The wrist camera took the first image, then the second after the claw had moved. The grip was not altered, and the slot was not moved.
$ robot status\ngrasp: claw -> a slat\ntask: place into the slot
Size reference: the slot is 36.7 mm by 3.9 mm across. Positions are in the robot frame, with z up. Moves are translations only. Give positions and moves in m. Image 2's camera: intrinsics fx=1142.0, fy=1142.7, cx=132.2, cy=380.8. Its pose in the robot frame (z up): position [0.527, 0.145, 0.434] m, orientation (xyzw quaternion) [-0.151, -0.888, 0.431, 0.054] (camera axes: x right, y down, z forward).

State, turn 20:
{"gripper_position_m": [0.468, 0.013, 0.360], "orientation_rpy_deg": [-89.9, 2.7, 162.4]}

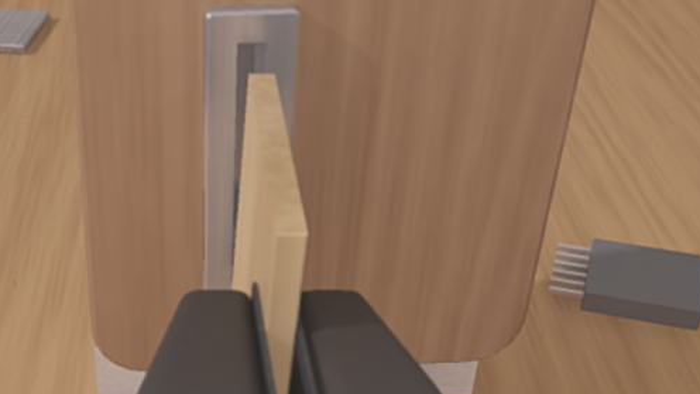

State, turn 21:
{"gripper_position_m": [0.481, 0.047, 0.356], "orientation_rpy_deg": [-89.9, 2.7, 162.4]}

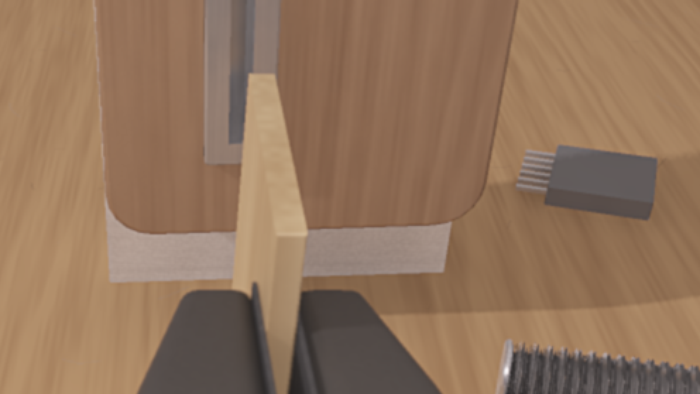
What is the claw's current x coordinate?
0.481
